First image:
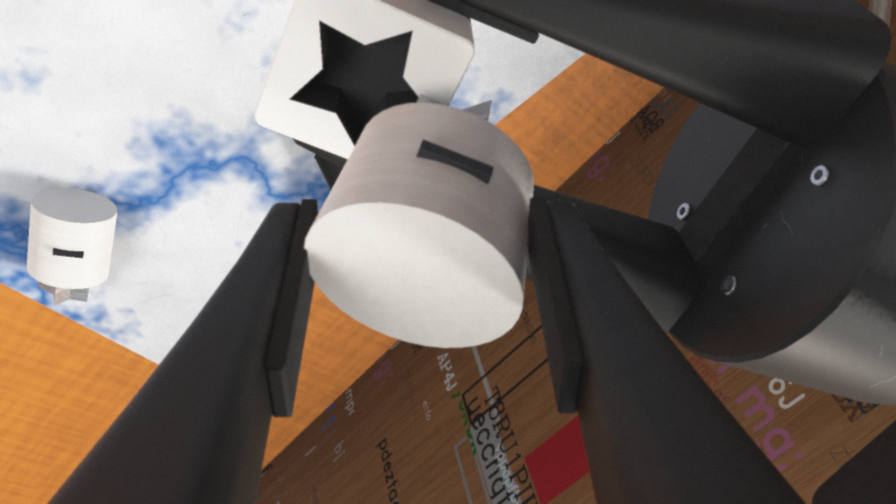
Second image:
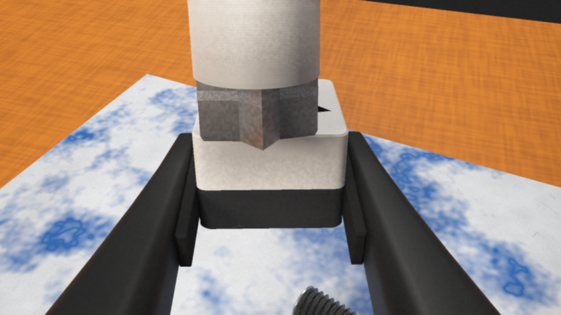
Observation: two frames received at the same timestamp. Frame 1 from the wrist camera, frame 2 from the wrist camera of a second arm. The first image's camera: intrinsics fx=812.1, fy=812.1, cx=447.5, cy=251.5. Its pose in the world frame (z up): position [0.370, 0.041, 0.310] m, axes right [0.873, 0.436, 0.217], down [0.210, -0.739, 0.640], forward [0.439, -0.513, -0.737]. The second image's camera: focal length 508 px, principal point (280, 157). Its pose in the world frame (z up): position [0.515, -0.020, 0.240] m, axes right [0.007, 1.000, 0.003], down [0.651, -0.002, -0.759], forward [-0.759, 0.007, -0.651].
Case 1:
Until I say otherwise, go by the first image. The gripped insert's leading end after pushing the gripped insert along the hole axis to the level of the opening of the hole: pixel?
(454, 134)
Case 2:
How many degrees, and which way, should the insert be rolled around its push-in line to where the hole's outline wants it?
5° clockwise.
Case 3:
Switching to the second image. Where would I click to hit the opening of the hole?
(270, 103)
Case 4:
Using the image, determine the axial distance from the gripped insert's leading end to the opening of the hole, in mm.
2.3
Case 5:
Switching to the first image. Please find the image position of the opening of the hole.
(362, 85)
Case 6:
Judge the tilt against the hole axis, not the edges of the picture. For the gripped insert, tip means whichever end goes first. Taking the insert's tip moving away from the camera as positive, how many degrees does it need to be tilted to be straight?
-3°
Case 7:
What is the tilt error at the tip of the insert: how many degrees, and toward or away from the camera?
3° away from the camera
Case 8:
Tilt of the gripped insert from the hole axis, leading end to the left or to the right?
Right
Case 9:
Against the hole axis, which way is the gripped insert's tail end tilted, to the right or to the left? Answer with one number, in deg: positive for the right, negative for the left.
-9
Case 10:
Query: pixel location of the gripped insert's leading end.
(454, 140)
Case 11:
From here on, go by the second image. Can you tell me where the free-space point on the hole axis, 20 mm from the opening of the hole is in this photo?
(269, 16)
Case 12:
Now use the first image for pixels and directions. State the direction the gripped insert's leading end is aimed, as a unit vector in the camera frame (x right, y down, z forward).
[0.13, -0.53, 0.84]
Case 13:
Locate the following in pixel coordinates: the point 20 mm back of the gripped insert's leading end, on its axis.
(440, 187)
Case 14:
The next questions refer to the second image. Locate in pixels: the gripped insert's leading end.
(258, 133)
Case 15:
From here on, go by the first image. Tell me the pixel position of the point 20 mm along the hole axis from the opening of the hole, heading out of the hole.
(355, 133)
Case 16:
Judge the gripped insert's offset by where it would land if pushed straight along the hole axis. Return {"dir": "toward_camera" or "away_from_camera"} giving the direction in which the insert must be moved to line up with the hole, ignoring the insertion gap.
{"dir": "toward_camera"}
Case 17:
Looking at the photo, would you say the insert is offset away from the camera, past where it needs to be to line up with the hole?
Yes
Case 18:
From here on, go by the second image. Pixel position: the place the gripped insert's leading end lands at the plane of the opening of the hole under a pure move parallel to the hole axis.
(258, 143)
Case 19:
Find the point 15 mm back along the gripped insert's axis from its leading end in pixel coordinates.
(255, 55)
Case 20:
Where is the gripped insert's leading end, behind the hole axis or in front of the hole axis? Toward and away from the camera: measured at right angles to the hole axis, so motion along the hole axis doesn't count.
In front
